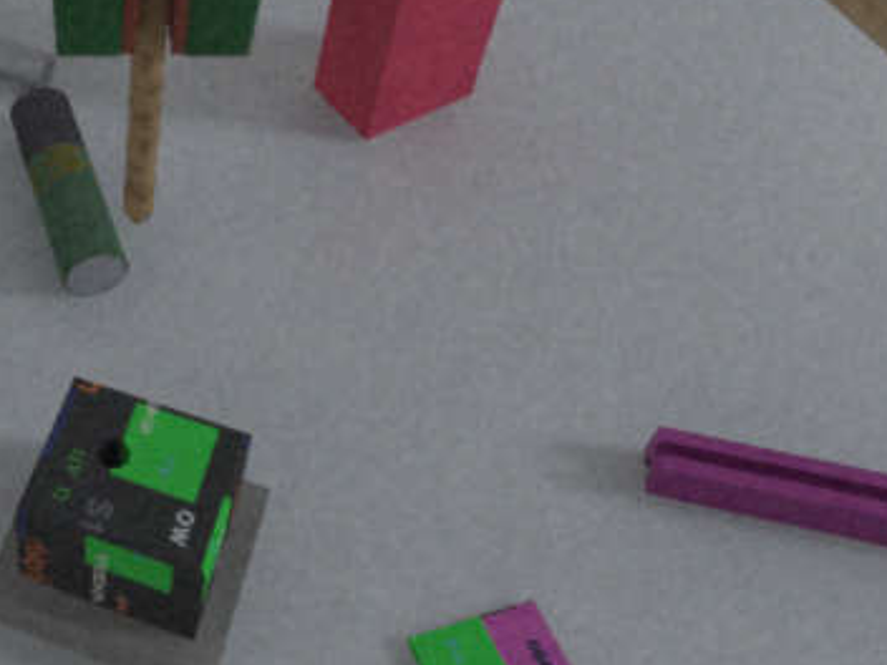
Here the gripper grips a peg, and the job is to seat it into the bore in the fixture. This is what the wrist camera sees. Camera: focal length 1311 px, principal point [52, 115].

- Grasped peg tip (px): [137, 221]
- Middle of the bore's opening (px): [113, 453]
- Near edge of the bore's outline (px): [112, 467]
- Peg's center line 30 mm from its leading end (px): [148, 54]
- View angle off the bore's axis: 30°
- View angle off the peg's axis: 42°
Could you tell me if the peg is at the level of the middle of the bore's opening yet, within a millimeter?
No
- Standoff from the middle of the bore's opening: 52.8 mm
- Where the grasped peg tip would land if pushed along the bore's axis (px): [122, 424]
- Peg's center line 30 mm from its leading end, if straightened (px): [148, 61]
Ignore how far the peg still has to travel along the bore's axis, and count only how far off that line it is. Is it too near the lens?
No
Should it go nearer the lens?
Yes
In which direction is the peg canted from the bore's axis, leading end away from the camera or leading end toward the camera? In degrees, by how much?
Toward, 3°
